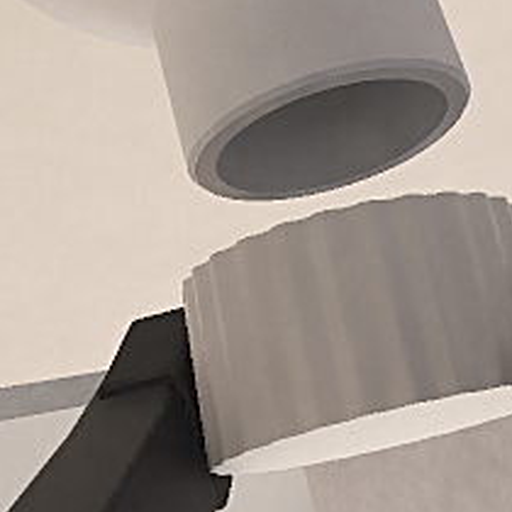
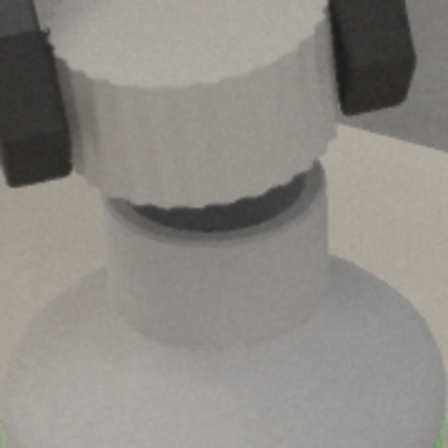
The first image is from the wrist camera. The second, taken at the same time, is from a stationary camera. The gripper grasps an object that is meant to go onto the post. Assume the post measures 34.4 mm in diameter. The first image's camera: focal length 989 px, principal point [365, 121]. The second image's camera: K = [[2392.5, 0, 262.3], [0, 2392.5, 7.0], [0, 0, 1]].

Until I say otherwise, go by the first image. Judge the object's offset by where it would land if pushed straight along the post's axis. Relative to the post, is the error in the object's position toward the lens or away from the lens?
Away from the lens

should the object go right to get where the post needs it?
yes

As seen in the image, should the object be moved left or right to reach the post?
Right

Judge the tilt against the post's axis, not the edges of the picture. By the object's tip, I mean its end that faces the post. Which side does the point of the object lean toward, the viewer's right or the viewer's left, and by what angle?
The viewer's right, 4°
